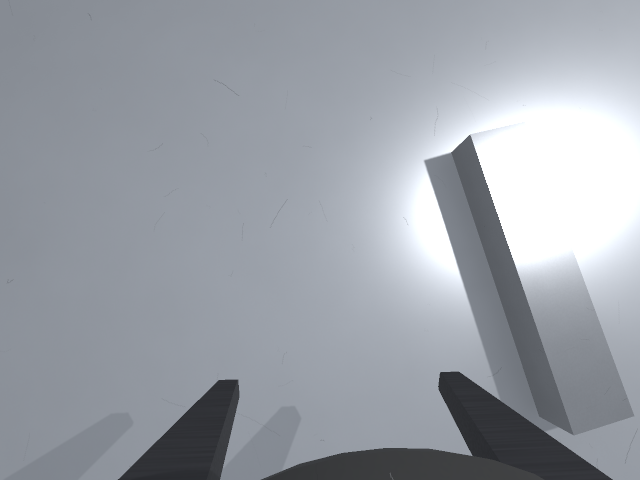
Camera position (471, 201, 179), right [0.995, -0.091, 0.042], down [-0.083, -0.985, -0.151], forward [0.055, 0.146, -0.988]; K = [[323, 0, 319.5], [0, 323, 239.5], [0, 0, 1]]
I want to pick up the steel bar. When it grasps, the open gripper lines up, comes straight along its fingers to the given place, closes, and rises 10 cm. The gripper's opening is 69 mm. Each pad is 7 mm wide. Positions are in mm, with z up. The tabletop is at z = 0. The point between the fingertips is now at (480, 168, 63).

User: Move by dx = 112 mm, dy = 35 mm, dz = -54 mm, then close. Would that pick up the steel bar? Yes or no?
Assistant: Yes

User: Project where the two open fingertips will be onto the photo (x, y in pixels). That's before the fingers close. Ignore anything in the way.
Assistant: (464, 266) and (588, 264)
